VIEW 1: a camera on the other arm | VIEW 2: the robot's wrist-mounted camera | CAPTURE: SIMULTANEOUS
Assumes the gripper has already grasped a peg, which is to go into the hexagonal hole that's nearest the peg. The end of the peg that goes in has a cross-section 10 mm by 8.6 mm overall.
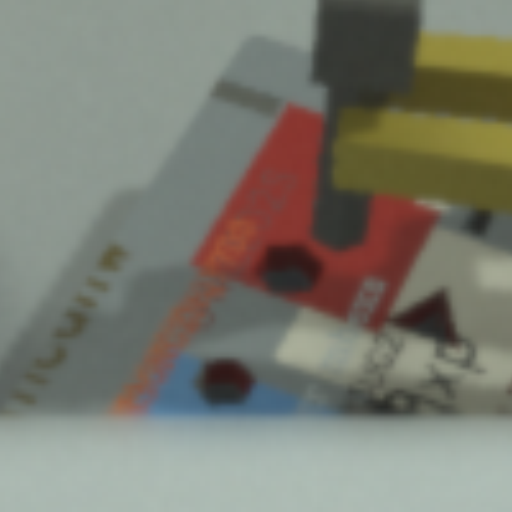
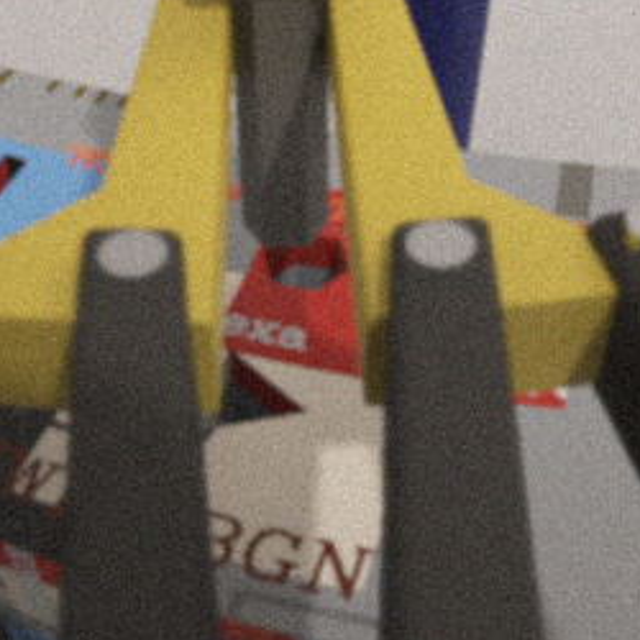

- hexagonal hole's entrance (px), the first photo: (289, 267)
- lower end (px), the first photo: (338, 229)
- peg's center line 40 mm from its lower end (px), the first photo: (364, 39)
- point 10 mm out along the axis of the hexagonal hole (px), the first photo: (293, 226)
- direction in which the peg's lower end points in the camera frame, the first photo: [-0.03, 0.57, 0.82]
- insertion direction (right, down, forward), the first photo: [-0.03, 0.57, 0.82]
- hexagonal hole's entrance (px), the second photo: (305, 258)
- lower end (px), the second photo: (285, 222)
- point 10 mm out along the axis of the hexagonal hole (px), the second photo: (304, 202)
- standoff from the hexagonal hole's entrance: 12.9 mm
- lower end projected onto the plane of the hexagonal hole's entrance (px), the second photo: (288, 297)
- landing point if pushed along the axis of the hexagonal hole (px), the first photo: (331, 283)
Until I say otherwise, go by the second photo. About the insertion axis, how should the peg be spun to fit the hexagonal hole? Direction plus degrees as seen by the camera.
CW 19°
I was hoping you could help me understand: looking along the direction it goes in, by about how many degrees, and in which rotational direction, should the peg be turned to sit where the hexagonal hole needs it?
19° clockwise
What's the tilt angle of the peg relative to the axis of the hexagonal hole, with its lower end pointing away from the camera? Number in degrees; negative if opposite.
0
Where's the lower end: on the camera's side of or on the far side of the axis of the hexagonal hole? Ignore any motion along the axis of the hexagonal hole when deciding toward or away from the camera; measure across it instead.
camera's side
